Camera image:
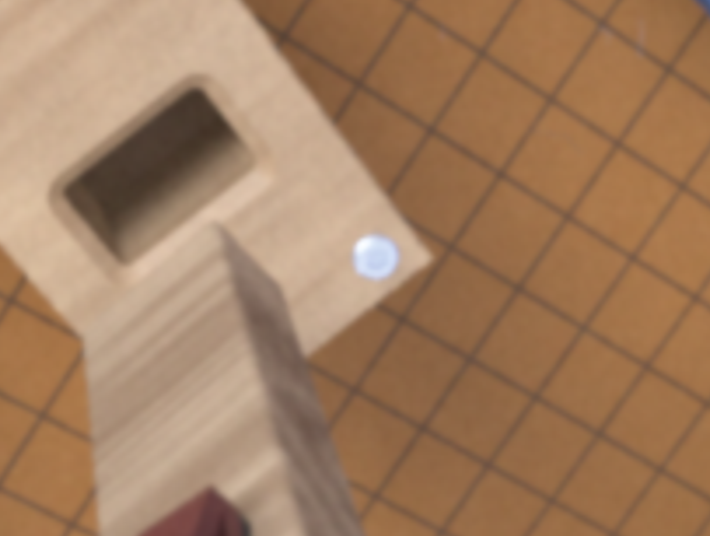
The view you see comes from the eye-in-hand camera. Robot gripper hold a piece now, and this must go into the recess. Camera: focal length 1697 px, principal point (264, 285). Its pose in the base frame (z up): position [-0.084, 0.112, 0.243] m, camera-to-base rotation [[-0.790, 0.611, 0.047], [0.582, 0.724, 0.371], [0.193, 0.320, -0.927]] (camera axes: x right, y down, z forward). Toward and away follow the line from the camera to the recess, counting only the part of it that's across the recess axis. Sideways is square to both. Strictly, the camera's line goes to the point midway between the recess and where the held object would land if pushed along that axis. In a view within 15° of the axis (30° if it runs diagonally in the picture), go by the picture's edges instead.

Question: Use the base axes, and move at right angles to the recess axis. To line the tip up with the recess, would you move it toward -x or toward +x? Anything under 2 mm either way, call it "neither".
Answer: -x

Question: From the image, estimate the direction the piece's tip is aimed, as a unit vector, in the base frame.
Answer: [-0.11, -0.05, -0.99]

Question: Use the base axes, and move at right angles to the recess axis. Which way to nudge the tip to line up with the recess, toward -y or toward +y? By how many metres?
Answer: -y, 0.0076 m

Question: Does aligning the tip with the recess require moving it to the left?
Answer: no

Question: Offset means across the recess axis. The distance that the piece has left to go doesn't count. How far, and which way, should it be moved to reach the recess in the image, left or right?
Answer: 4.3 mm right

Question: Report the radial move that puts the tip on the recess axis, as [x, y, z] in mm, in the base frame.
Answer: [-6.2, -7.6, 0.0]

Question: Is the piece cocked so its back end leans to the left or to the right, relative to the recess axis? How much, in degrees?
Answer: left, 5.4°

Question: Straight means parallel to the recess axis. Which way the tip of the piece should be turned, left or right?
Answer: It should be turned to the left.

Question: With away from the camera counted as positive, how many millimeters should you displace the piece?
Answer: -8.8 mm

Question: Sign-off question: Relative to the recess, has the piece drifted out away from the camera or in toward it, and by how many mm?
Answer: Out away from the camera, 8.8 mm

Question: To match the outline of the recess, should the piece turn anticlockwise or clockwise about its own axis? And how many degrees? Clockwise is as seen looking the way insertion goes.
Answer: clockwise, 5.3°

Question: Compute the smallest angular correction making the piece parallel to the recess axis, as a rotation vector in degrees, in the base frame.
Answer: [3, -6, 0]

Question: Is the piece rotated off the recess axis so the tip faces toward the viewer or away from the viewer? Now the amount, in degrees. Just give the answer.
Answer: toward, 4.0°

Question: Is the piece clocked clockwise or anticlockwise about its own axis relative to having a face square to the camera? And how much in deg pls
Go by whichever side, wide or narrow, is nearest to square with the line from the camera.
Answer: anticlockwise, 31.3°

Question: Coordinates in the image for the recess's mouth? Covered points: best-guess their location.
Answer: (163, 182)

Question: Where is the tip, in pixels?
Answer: (182, 310)

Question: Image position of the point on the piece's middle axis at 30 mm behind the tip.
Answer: (211, 450)

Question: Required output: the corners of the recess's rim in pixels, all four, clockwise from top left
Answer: (59, 195), (200, 85), (265, 168), (127, 276)

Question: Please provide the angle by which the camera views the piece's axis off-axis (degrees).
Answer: 26.1°

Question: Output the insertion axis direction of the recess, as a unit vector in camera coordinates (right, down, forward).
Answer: [-0.19, -0.32, 0.93]

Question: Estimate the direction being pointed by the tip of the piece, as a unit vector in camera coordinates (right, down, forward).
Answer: [-0.13, -0.42, 0.90]

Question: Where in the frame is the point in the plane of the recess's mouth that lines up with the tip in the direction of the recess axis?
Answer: (160, 262)

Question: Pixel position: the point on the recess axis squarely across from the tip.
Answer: (185, 224)
